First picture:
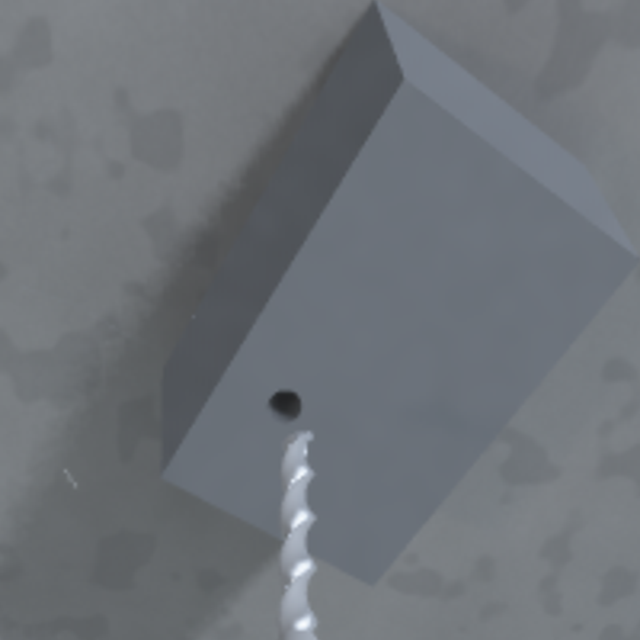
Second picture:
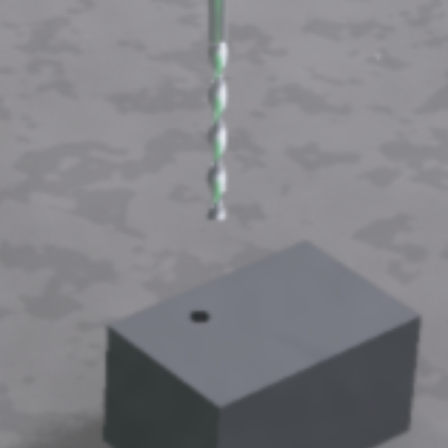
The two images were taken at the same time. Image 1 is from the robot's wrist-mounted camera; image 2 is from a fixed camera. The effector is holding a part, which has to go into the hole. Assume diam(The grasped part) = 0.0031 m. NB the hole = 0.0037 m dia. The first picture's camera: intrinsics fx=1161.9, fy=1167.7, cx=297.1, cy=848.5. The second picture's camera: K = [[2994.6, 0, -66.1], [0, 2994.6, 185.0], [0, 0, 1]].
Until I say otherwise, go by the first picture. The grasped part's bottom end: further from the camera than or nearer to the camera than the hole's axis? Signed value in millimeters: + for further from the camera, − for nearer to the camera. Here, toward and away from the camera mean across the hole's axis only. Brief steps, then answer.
The first picture: leading end at (297, 439), hole at (284, 406)
The second picture: leading end at (215, 217), hole at (199, 316)
Let g be the gap along the axis, d the offset away from the first picture's camera, and s the offset to the right in the first picture
s ≈ 0.9 mm
In the first picture it looks 3.0 mm out along the axis: 0.48 g + 0.88 d - 0.01 s = 3.0
In the second picture it looks 17.1 mm out along the axis: 0.83 g - 0.56 d - 0.09 s = 17.1
Solving: g = 16.8 mm, d = -5.8 mm
=> -5.8
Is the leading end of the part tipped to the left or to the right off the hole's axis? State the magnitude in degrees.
Right, 3°
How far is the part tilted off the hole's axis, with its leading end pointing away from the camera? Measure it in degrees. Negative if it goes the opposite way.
5
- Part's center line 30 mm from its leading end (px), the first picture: (297, 620)
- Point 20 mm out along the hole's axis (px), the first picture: (297, 513)
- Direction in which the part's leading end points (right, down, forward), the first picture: [0.00, -0.71, 0.71]
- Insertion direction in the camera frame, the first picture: [-0.07, -0.76, 0.65]
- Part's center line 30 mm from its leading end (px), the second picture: (217, 57)
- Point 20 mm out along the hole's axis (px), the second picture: (205, 219)
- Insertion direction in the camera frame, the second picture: [0.00, 0.85, 0.53]
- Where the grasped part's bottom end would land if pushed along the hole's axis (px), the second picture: (210, 299)
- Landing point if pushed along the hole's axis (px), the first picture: (286, 352)
